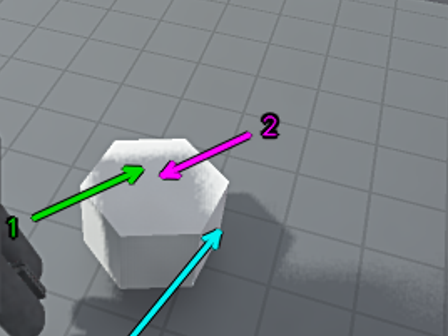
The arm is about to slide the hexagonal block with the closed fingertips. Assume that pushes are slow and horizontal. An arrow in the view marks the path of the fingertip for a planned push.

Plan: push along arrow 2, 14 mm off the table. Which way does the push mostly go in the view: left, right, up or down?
left

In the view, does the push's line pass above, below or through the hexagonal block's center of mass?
Above it

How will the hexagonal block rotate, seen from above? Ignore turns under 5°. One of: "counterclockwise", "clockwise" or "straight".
counterclockwise
